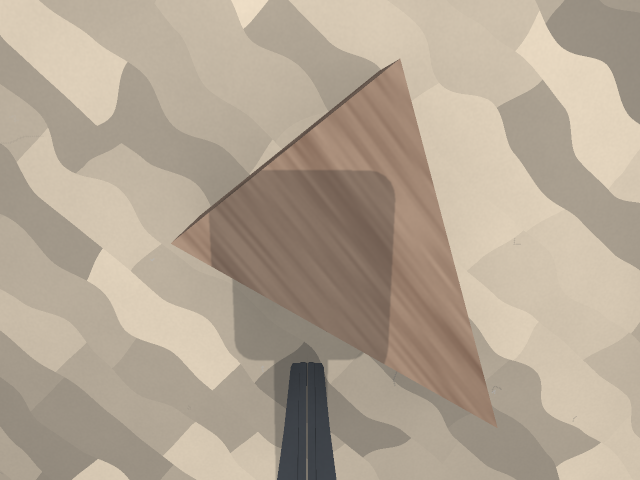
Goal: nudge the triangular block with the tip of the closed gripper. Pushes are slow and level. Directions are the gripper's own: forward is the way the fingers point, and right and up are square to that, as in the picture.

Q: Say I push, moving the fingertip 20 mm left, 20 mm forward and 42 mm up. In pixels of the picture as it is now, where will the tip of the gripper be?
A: [220, 187]

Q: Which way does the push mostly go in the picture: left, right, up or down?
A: up

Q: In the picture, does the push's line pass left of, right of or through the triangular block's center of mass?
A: Left of it

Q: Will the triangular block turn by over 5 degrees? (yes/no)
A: yes
